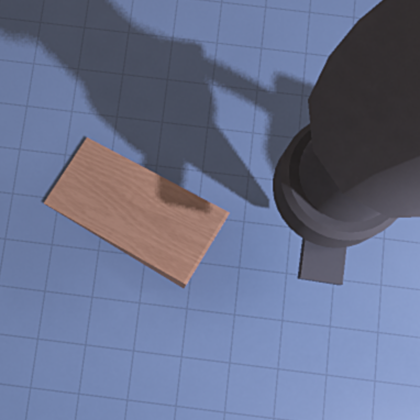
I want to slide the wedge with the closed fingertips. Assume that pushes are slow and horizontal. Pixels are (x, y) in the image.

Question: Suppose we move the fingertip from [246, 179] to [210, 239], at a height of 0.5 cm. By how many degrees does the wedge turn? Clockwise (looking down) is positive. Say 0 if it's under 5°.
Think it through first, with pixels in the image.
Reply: In the image, it goes mostly down.
The center of mass is at [153, 220].
The push's line passes right of the center of mass.
Pushing down, right of the center of mass, turns it clockwise.
Answer: 18
